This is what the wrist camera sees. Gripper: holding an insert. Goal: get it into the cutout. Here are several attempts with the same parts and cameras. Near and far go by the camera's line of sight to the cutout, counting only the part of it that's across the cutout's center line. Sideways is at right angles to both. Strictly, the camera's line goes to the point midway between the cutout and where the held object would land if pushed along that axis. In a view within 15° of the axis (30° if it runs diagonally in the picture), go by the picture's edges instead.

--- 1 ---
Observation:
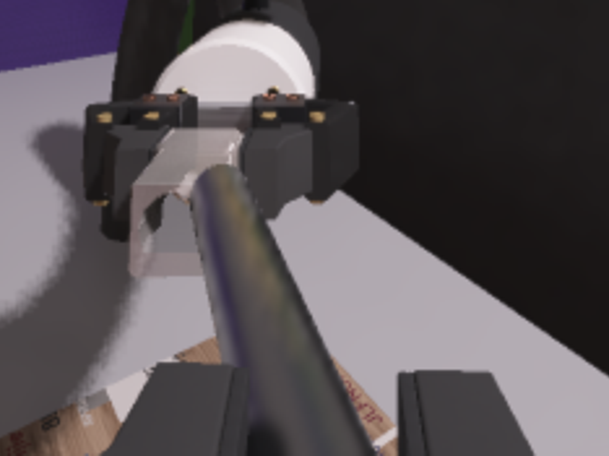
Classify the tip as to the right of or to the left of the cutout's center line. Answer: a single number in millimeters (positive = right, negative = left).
6

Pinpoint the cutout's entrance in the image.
(172, 229)

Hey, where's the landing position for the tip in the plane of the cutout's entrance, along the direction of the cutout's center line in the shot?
(220, 191)

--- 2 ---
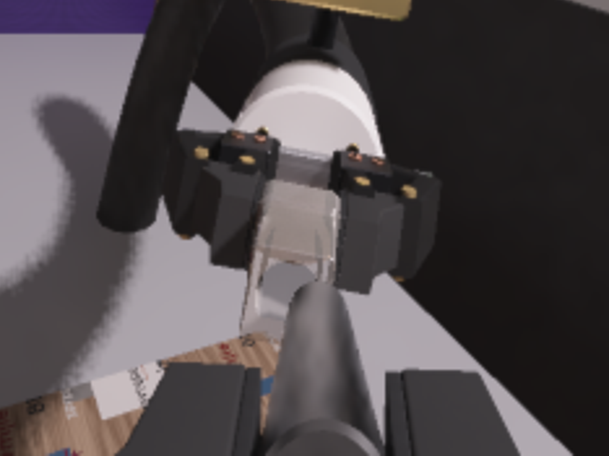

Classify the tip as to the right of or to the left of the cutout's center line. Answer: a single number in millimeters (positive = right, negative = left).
7

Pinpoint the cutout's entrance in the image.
(287, 297)

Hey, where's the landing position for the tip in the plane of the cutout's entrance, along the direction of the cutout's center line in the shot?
(318, 299)

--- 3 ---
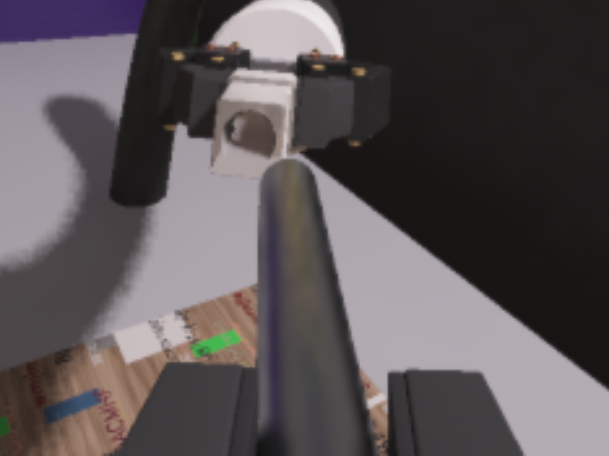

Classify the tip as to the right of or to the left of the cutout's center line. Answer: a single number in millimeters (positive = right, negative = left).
14

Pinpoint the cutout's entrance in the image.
(248, 139)

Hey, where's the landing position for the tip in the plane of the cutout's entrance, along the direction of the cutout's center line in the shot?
(294, 149)

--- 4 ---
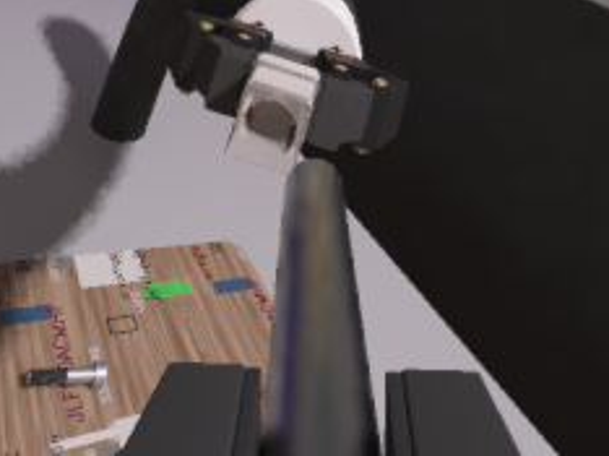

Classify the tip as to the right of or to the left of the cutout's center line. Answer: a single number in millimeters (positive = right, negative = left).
15

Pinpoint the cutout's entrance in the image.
(268, 129)

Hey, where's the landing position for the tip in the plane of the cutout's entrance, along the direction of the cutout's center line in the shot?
(317, 146)

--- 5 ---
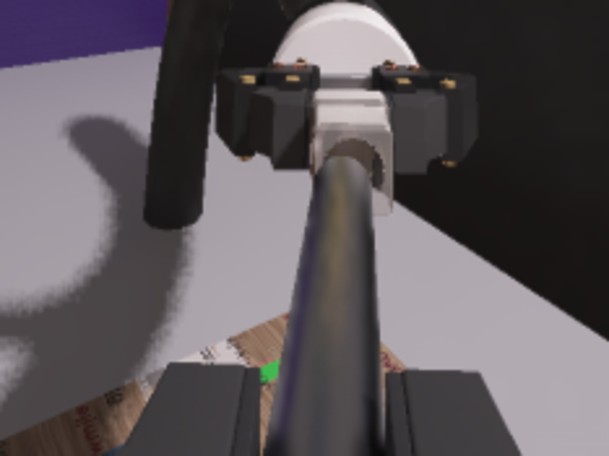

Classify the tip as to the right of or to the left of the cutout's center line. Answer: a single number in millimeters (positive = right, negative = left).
-3

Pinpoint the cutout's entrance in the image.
(352, 172)

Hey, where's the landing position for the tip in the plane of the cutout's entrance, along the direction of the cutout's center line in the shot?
(341, 171)

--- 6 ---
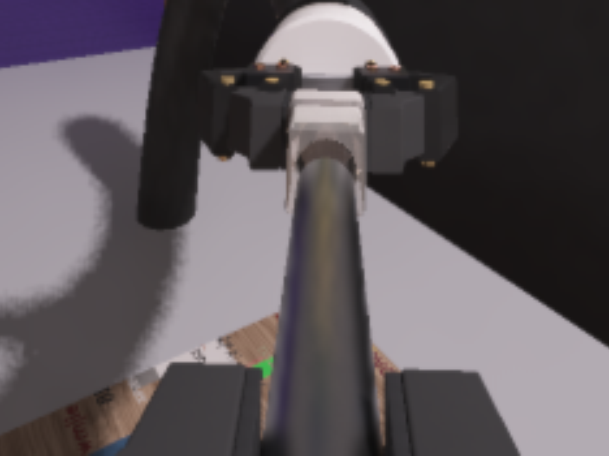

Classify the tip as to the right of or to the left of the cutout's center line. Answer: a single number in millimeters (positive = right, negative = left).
0

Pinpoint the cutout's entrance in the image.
(325, 172)

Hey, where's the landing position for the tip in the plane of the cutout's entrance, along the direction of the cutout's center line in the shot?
(325, 172)

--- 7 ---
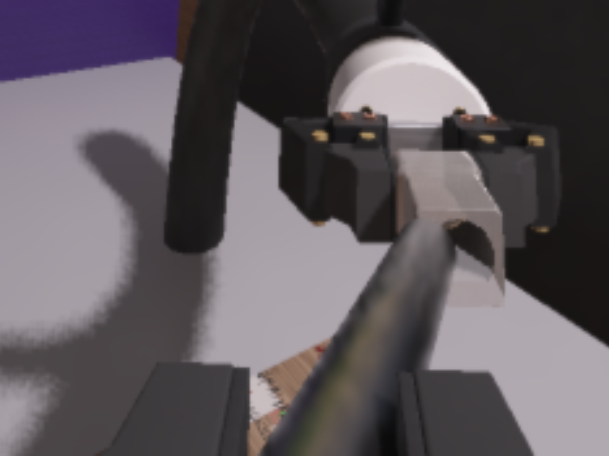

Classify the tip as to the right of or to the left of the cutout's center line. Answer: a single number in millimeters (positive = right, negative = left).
-7

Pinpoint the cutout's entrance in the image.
(460, 257)

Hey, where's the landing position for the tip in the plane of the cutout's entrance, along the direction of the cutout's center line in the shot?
(424, 248)
